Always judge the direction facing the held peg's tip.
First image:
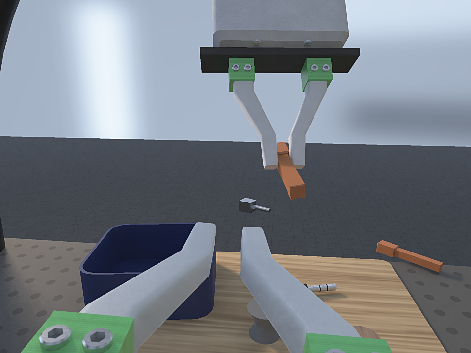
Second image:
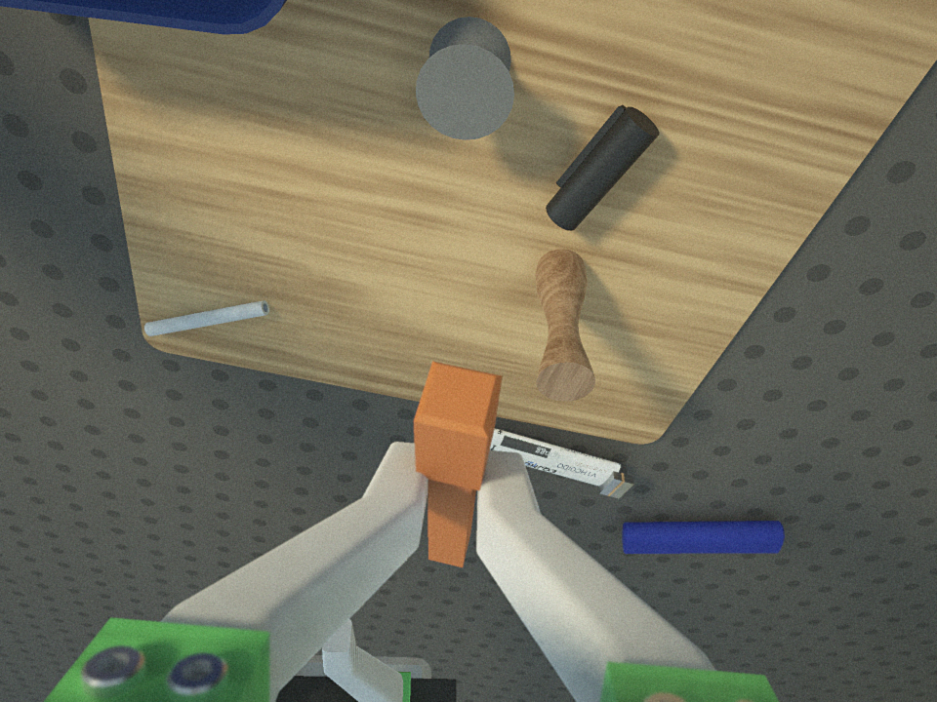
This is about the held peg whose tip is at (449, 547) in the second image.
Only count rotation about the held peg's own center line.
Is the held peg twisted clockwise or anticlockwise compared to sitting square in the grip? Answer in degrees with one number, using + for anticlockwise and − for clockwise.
+9
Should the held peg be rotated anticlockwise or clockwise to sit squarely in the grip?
Clockwise
